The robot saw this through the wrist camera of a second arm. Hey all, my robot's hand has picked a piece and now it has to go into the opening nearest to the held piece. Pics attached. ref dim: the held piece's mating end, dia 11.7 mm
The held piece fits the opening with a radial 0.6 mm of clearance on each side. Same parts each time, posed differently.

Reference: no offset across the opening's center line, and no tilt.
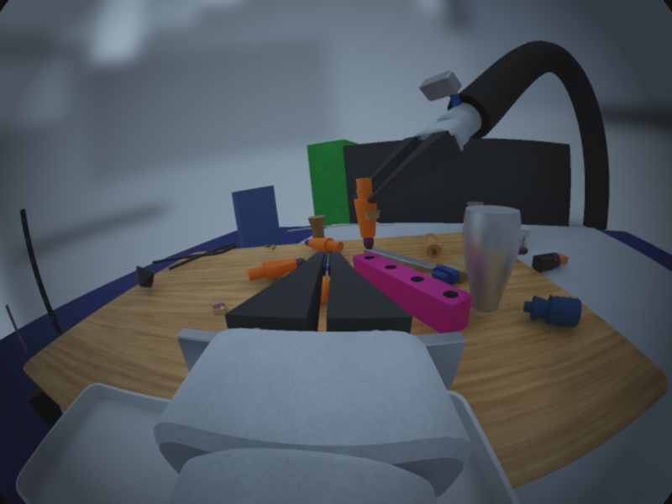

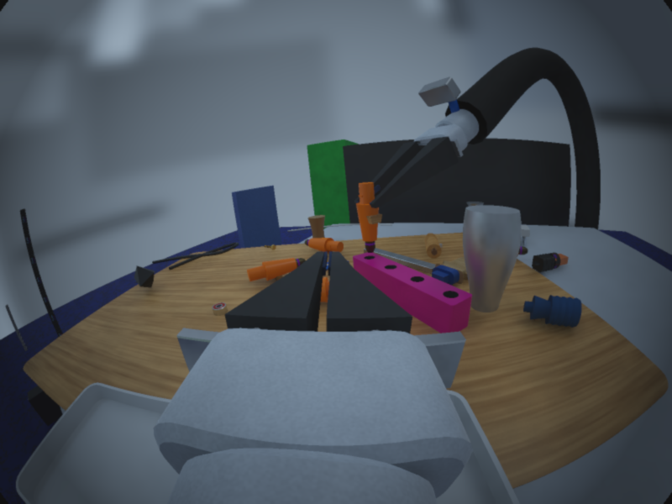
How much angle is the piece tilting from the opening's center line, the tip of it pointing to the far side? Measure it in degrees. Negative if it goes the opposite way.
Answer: +1

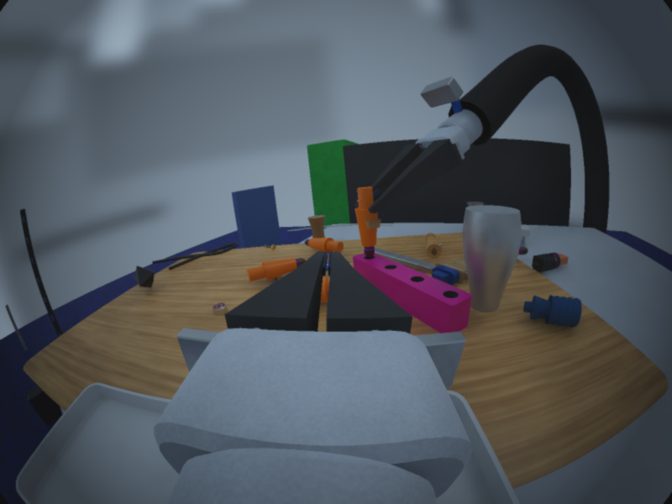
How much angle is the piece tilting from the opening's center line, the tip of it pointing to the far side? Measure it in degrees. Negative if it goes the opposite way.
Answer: 0

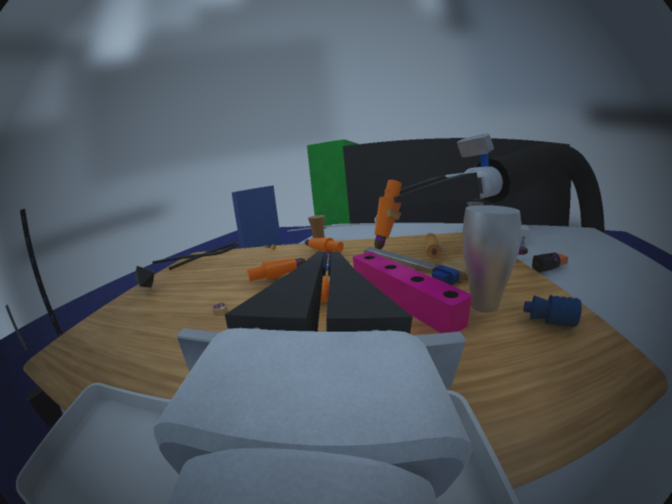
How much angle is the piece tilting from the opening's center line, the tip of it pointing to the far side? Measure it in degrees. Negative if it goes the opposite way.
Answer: -19

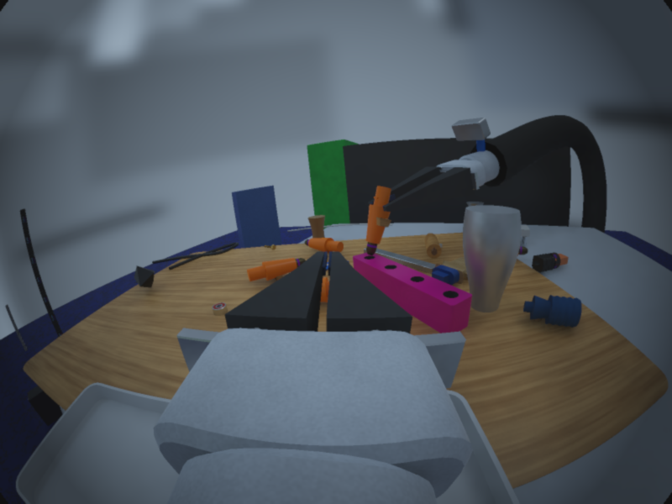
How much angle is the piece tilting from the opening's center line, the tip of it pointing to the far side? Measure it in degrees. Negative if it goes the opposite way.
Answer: -7

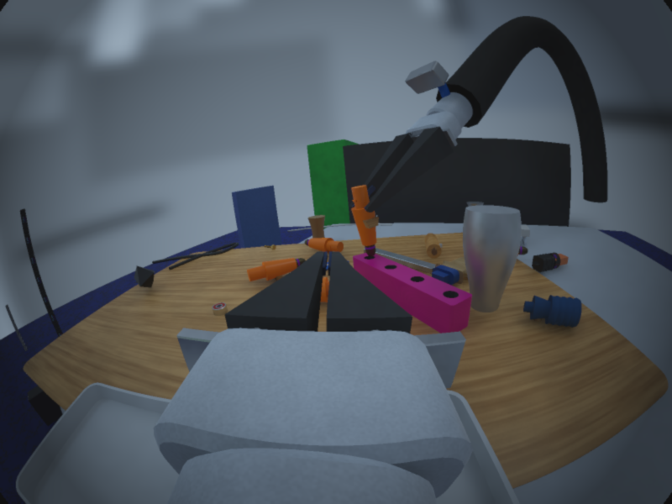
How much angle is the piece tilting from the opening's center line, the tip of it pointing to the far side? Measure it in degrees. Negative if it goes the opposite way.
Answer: +3

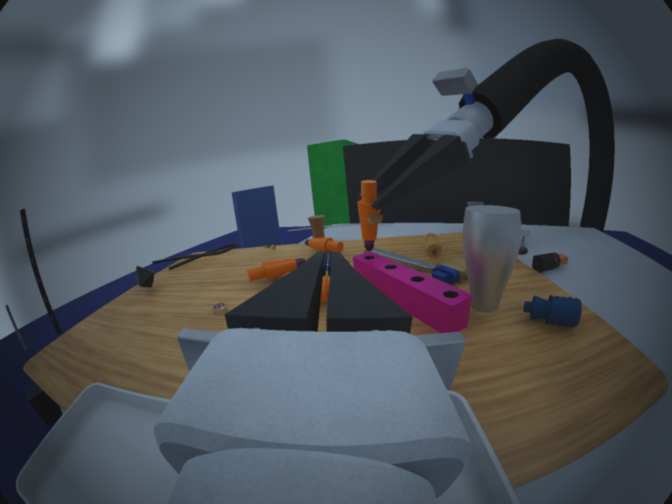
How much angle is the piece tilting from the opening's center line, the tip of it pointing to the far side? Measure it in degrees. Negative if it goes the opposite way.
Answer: +8

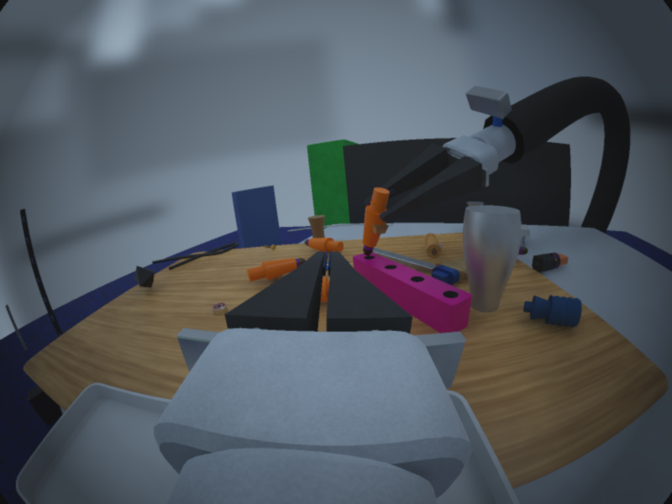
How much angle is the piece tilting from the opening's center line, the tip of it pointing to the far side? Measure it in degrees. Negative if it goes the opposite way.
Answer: +16
